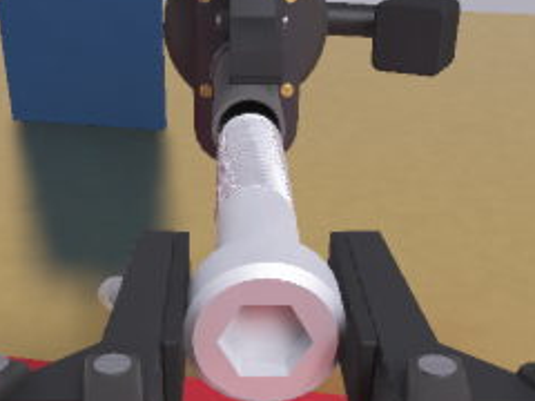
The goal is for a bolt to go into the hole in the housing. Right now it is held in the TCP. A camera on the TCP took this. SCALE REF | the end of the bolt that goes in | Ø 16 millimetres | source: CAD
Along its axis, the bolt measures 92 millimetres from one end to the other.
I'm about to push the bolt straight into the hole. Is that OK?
Yes. It's lined up and straight, so guide it straight in.
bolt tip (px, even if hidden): [249, 144]
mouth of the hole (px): [248, 131]
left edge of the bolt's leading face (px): [220, 146]
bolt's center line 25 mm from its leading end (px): [252, 180]
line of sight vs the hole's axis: 17°
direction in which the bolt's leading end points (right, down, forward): [0.02, -0.50, 0.87]
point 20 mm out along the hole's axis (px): [250, 156]
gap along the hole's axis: 10.3 mm
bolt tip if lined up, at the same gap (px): [249, 143]
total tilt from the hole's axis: 0°
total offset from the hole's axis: 0.1 mm
